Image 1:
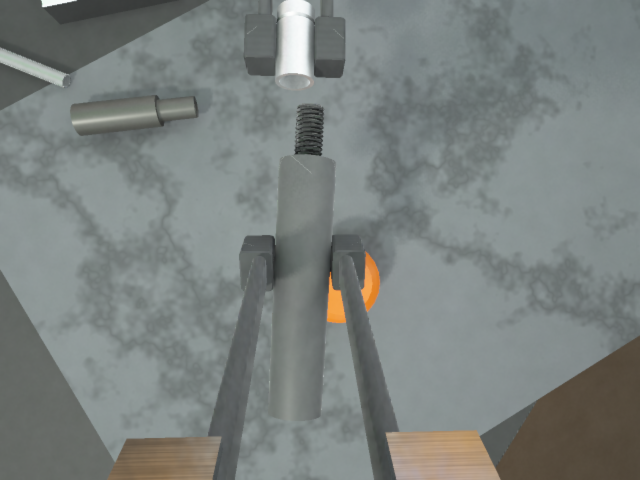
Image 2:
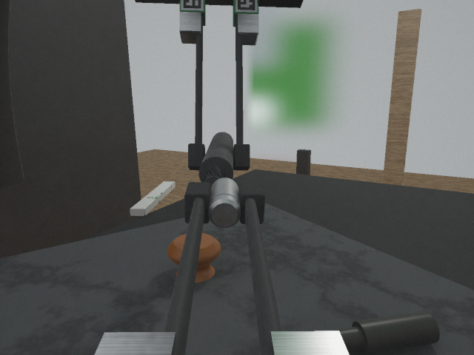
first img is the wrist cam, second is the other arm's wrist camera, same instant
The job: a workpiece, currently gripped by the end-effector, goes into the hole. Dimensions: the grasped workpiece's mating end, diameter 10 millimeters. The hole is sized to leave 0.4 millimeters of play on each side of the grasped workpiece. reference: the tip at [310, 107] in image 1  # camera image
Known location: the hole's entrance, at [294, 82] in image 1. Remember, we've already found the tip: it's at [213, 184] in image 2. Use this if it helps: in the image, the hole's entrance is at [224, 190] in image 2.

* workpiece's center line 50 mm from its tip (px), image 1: [303, 249]
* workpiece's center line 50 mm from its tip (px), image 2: [218, 159]
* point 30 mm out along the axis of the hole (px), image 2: [225, 171]
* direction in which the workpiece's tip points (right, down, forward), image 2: [0.00, 0.31, -0.95]
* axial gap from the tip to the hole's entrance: 9.1 mm
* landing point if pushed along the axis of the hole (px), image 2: [213, 191]
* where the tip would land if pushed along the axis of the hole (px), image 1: [311, 83]
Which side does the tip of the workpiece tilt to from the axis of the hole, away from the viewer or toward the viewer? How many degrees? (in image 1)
toward, 0.9°
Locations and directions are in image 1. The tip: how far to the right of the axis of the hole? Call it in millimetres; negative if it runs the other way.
+5.8
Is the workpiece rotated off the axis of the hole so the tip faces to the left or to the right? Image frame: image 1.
right
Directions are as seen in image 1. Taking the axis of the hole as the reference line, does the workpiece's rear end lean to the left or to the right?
left
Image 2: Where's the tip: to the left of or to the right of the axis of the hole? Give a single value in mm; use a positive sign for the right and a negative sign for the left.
-5.8
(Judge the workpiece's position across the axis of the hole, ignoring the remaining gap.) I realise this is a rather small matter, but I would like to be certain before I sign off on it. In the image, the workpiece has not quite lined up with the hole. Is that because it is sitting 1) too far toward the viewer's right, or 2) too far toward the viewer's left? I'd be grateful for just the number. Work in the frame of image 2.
2
